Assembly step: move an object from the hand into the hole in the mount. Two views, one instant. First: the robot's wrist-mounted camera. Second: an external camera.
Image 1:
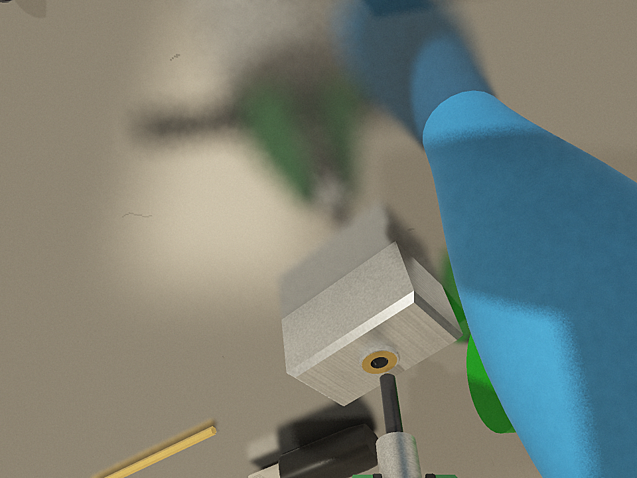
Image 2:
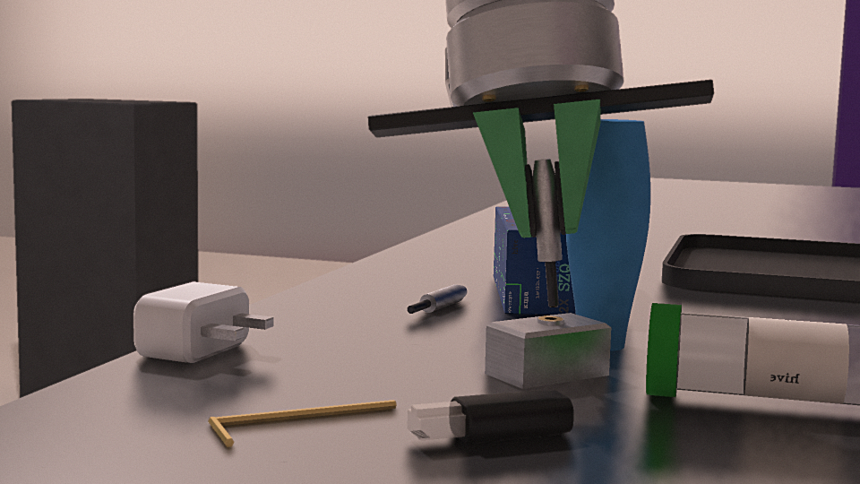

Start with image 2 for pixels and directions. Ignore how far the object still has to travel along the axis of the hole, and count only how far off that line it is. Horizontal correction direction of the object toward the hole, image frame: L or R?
L
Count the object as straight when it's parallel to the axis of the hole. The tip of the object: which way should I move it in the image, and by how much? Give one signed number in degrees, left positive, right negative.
7°
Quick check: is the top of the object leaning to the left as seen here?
Yes.
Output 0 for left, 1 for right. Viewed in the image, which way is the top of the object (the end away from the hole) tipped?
0
